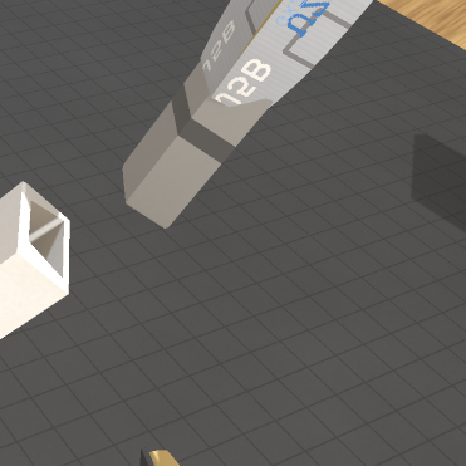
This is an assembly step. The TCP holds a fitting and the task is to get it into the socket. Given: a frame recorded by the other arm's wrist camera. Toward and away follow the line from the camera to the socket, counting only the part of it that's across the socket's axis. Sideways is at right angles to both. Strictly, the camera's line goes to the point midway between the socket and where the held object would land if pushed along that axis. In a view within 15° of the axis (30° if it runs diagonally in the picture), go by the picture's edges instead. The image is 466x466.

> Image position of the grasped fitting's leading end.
(142, 194)
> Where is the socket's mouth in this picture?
(46, 234)
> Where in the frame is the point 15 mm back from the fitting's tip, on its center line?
(214, 102)
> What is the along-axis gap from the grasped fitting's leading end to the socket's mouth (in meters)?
0.0163
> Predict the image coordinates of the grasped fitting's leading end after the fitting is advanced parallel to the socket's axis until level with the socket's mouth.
(50, 259)
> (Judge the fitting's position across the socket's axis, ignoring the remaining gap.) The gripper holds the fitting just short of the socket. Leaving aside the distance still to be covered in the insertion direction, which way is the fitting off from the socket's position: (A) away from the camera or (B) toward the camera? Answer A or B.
B
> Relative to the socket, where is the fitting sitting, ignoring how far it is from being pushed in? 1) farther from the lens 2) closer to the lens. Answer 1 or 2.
2
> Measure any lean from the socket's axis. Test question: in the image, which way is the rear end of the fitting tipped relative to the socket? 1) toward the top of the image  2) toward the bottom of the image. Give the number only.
1
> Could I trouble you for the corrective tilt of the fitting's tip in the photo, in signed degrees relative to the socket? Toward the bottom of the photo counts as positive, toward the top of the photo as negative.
-16°
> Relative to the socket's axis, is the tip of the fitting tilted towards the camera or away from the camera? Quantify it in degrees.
6° away
